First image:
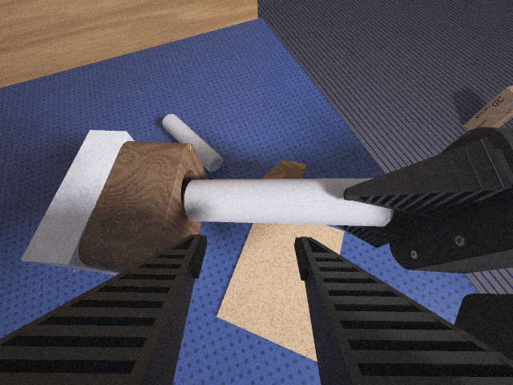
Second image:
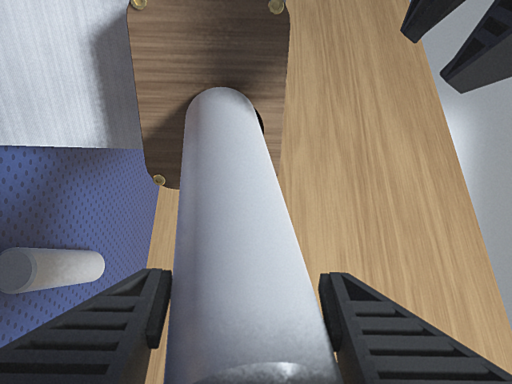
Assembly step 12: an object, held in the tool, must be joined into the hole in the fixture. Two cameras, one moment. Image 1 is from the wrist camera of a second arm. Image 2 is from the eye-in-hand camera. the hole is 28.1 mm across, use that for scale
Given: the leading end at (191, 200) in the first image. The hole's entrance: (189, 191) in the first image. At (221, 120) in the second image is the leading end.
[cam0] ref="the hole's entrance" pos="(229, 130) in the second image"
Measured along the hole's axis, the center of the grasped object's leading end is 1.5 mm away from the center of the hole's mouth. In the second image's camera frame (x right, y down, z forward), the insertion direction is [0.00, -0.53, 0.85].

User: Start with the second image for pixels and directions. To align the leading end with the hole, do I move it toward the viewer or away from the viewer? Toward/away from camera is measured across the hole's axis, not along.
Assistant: Away
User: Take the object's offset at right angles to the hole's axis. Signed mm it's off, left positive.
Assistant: 4 mm
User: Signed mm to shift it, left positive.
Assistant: -4 mm
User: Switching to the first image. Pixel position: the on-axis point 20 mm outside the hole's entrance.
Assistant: (219, 192)
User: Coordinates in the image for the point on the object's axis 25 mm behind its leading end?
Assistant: (227, 200)
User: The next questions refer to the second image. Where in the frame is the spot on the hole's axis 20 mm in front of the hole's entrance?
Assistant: (225, 152)
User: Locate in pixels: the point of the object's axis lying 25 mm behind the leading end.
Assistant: (224, 147)
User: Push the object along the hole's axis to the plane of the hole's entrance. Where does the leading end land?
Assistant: (221, 118)
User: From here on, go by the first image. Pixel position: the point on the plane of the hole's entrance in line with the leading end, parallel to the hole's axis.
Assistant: (189, 200)
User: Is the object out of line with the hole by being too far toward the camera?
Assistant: No
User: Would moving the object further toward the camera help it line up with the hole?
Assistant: Yes
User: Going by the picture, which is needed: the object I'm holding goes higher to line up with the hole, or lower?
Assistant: higher
